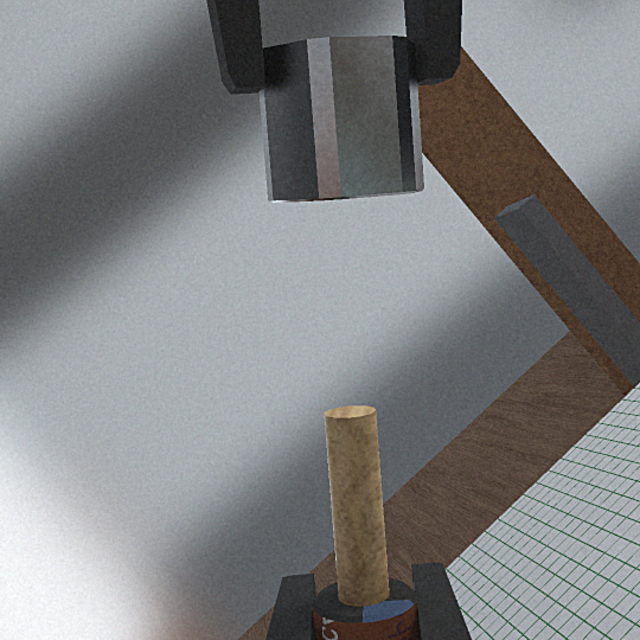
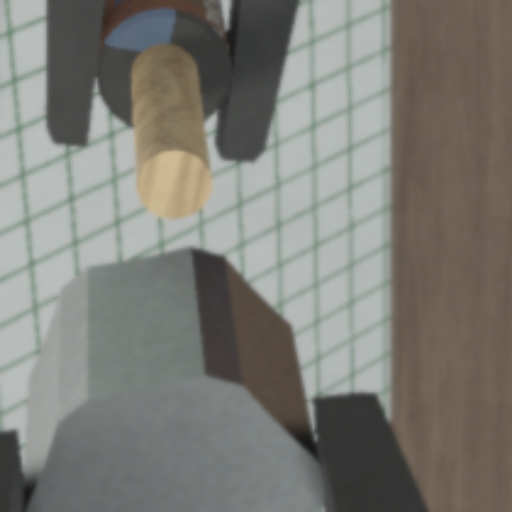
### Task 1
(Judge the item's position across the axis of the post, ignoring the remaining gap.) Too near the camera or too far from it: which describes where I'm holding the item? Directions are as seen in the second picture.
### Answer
Too far from it.
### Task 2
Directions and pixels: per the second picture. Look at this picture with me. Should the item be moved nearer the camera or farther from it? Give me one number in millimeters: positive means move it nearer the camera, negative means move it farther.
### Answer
+1 mm
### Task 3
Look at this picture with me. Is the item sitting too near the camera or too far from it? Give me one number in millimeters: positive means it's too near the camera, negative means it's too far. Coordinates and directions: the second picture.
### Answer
-1 mm
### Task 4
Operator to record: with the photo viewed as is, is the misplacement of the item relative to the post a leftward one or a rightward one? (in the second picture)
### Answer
Leftward
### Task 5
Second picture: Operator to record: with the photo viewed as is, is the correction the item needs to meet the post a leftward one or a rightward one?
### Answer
Rightward
